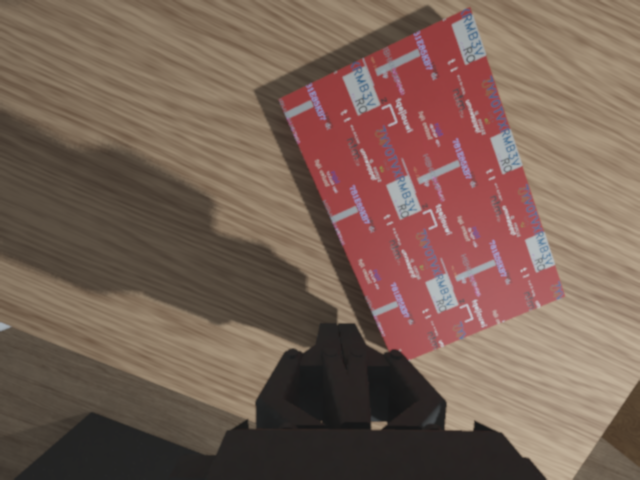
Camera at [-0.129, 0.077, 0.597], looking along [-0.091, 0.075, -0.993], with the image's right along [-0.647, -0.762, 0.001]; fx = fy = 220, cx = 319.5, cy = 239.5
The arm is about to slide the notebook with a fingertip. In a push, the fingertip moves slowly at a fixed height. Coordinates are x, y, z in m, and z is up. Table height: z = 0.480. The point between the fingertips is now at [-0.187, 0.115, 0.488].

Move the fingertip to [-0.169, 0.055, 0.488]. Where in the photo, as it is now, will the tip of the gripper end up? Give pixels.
[405, 247]

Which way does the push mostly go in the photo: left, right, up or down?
up

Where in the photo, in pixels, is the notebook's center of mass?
[423, 203]

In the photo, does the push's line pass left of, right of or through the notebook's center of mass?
Right of it

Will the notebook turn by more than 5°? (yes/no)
yes

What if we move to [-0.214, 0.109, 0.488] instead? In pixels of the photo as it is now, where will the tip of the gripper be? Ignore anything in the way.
[377, 373]
